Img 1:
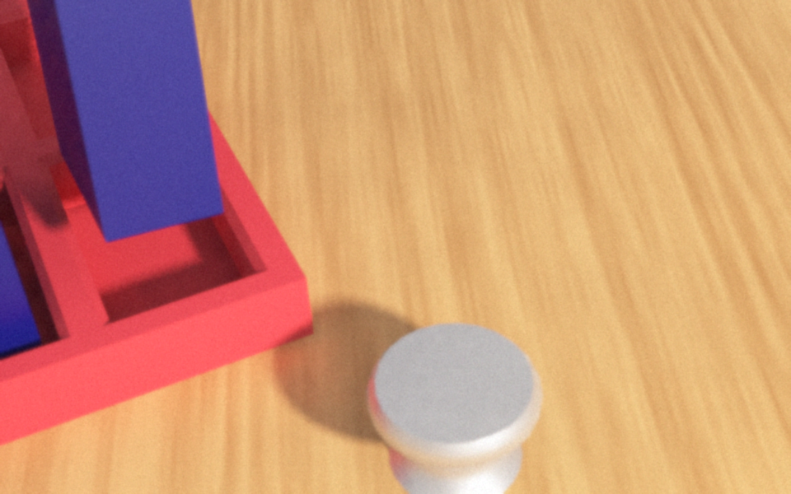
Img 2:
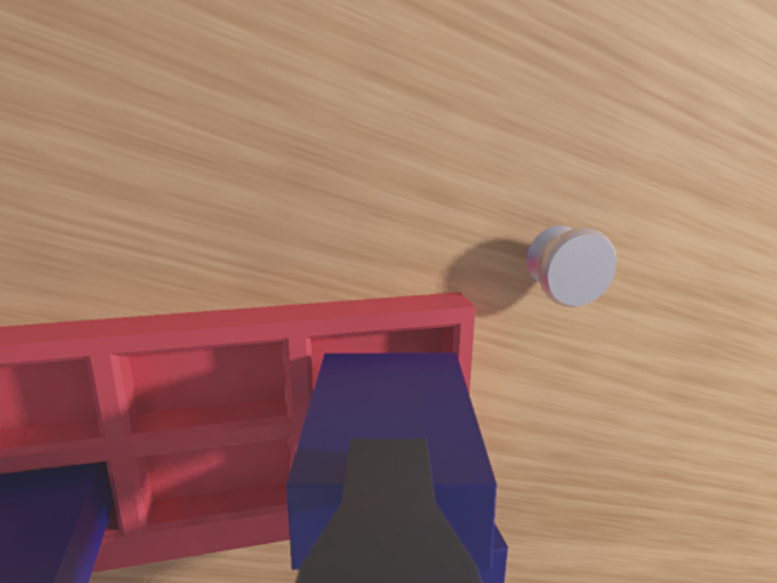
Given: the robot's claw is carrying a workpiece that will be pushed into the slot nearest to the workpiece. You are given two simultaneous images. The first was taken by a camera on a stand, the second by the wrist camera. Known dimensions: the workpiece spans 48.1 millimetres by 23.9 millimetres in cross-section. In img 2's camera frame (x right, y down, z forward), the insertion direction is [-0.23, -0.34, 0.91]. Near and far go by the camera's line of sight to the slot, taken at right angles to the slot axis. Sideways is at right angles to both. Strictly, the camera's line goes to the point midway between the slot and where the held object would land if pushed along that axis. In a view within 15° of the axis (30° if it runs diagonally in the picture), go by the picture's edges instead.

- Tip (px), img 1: (137, 182)
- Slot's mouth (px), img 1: (145, 210)
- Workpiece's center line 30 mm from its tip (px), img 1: (112, 49)
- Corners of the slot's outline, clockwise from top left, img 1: (45, 160), (176, 121), (255, 267), (108, 317)
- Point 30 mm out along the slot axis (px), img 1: (118, 99)
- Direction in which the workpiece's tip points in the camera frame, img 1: [0.07, 0.87, 0.49]
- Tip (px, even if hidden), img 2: (390, 382)
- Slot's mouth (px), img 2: (385, 371)
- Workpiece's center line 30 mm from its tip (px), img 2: (390, 422)
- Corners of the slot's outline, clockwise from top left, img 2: (311, 341), (455, 328), (452, 398), (314, 415)
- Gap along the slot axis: 8 mm
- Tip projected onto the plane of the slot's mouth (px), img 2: (385, 371)
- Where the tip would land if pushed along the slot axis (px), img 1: (144, 211)

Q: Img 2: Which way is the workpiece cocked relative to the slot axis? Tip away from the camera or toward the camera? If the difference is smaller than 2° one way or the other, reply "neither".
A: Away

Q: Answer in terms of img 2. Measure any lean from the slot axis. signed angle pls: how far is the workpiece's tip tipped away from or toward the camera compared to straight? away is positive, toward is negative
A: +9°

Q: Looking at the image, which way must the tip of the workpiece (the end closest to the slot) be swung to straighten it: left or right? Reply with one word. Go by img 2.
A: left

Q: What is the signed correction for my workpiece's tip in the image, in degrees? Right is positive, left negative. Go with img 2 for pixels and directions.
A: -10°
